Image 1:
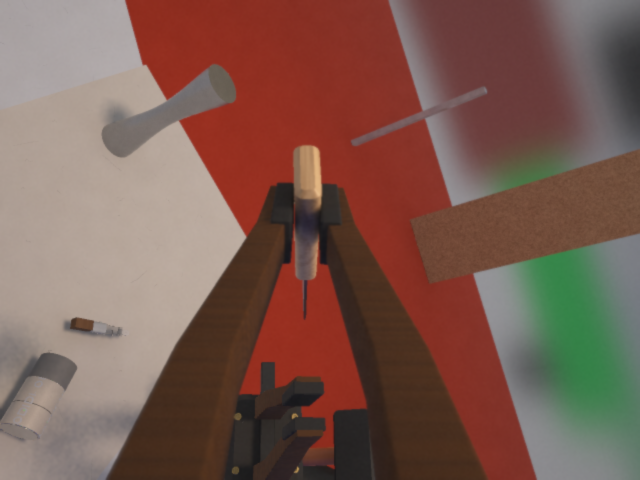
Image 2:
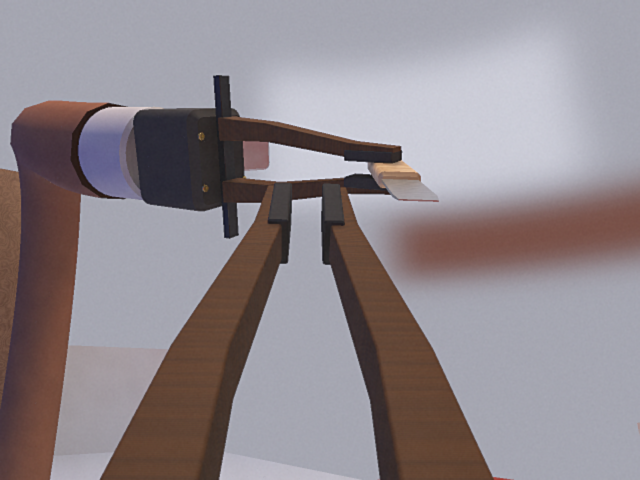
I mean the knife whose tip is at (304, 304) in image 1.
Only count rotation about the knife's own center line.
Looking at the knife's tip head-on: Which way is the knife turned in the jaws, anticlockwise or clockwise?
Clockwise
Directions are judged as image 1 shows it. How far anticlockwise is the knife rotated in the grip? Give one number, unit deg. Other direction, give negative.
3
